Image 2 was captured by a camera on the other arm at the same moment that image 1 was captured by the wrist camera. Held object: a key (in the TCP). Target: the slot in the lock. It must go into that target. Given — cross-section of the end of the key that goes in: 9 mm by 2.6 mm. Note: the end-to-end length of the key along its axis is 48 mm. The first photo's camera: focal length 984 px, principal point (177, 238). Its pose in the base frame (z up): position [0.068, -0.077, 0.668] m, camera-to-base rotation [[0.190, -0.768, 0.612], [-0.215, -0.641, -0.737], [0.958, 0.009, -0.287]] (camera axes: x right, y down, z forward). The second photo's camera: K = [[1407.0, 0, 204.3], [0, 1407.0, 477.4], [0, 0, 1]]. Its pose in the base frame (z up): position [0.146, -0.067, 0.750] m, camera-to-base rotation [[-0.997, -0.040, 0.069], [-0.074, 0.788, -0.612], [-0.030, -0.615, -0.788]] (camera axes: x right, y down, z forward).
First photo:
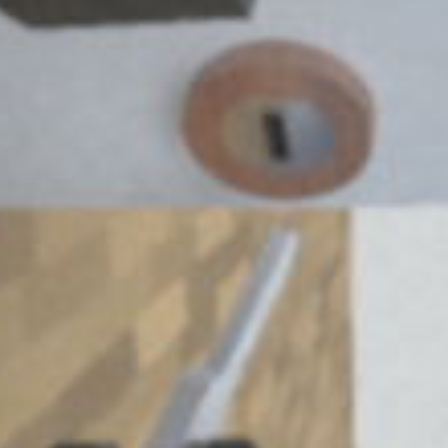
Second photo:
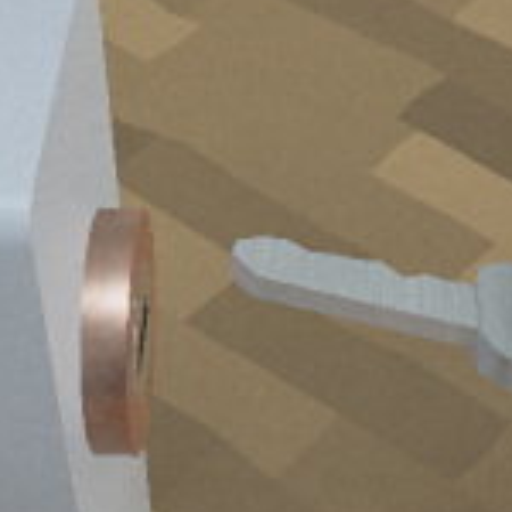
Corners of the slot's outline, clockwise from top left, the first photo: (259, 111), (282, 111), (291, 161), (269, 161)
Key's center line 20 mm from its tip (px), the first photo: (232, 349)
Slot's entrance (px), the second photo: (142, 333)
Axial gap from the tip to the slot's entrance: 8.8 mm
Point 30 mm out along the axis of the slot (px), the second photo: (428, 343)
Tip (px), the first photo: (287, 237)
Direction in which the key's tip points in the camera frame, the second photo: [-0.97, -0.22, -0.07]
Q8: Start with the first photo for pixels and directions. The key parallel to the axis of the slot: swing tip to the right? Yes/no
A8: No
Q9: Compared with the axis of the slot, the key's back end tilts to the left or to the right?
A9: Left
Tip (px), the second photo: (231, 257)
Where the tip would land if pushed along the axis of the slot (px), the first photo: (295, 190)
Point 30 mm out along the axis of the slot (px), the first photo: (243, 317)
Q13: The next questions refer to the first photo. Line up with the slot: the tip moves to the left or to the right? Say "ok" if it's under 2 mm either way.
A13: Left
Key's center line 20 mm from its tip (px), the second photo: (407, 299)
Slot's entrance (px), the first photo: (276, 137)
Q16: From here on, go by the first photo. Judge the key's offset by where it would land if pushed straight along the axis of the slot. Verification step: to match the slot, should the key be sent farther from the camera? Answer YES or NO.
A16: NO
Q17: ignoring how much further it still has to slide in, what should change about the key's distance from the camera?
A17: make it closer
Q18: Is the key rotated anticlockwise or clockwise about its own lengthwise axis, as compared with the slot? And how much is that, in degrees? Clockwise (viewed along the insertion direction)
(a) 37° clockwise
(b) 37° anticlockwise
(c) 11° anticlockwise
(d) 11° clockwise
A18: d
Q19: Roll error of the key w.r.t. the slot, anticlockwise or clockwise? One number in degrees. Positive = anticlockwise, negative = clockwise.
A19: -11
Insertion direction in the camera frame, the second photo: [-1.00, -0.04, 0.07]
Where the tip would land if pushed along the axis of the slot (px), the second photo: (151, 255)
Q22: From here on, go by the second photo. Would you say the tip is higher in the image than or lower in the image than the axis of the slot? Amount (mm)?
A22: 8.4 mm higher
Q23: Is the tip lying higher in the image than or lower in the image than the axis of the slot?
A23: Higher
